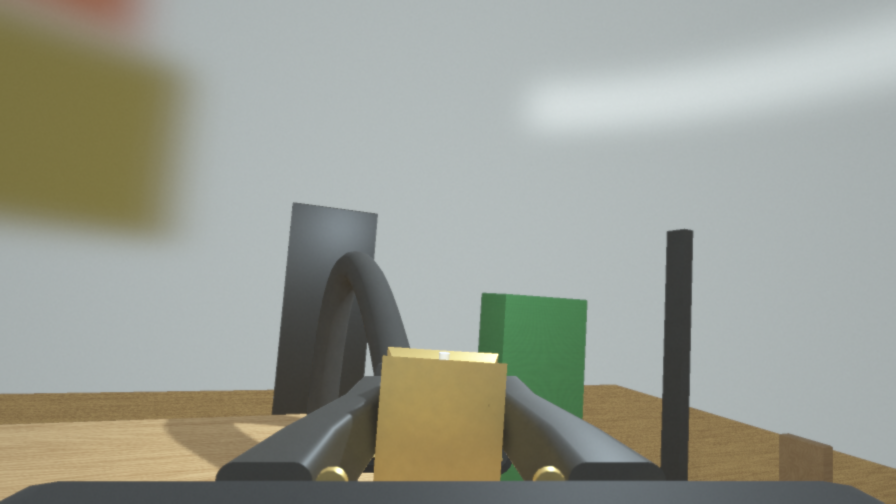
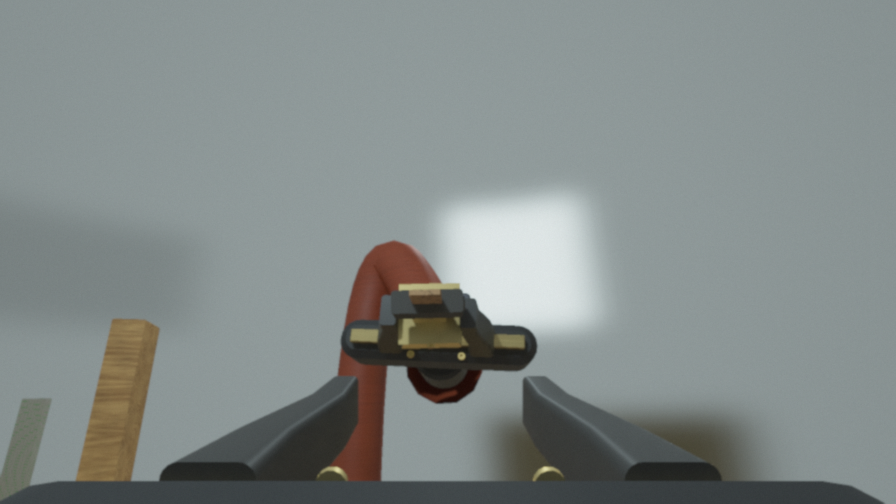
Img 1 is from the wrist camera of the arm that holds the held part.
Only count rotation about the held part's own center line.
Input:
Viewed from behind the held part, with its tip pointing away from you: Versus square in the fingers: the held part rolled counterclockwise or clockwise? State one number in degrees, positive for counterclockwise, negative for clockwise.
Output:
-4.1
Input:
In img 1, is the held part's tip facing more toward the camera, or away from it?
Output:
Away
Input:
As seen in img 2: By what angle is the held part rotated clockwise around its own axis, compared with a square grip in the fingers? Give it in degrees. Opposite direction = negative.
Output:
-4.1
